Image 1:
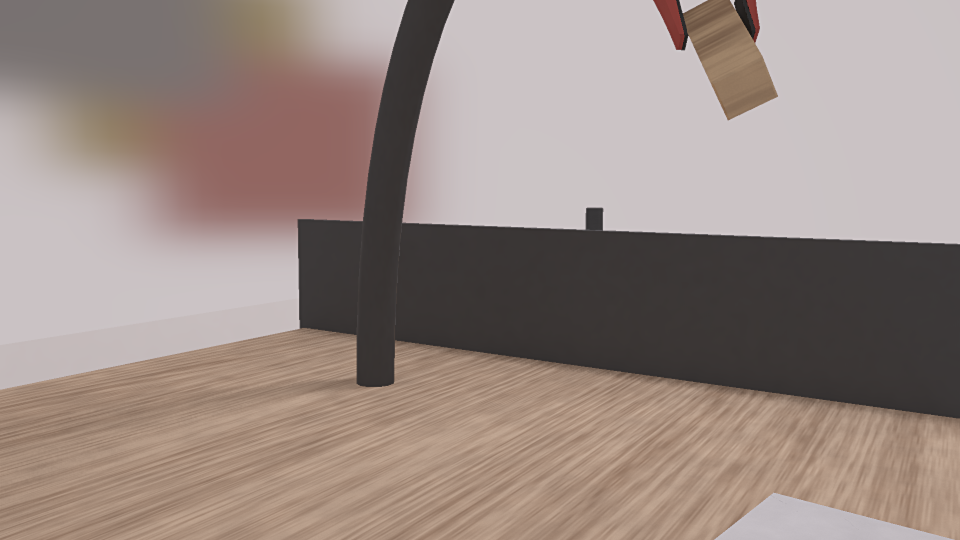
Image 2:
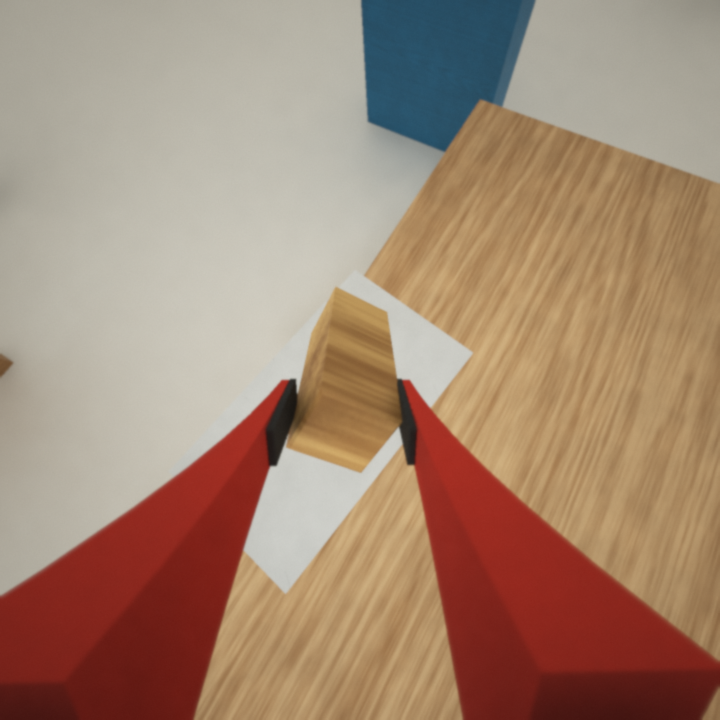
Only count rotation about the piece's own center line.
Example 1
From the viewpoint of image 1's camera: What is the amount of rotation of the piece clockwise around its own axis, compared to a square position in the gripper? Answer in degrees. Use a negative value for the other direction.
-28

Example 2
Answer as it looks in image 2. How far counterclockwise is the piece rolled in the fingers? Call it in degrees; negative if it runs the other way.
-28

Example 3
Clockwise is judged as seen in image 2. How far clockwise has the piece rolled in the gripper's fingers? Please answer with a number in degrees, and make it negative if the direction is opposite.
28

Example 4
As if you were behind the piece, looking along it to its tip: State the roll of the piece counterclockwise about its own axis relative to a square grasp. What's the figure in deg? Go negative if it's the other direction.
-28
